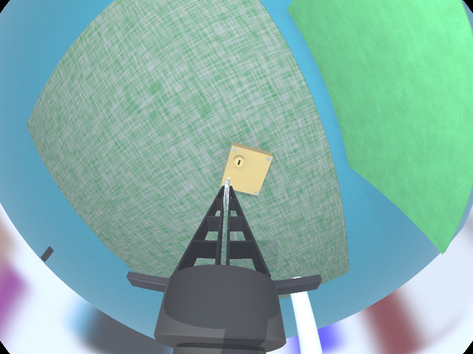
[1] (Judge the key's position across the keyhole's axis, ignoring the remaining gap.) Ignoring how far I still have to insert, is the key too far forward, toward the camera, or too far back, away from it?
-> It's too far back.
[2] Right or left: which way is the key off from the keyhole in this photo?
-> It's off to the left.
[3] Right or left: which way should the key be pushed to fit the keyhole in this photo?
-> It should be pushed to the right.
